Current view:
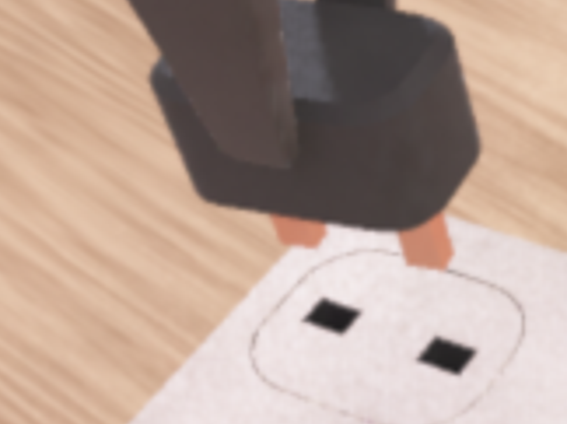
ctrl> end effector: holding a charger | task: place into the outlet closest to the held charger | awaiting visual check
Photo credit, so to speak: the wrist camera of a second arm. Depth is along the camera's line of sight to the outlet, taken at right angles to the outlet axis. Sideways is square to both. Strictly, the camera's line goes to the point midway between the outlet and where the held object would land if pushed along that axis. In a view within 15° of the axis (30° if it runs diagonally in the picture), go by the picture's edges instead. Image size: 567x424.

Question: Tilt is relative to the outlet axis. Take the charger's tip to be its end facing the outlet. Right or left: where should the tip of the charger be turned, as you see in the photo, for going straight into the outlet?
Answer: left

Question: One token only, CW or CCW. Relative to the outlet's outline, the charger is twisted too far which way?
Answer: CCW

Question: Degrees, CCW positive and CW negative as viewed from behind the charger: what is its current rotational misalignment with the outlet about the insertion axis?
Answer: 7°

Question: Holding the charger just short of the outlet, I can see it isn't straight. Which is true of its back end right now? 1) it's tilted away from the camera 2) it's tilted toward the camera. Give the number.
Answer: 1
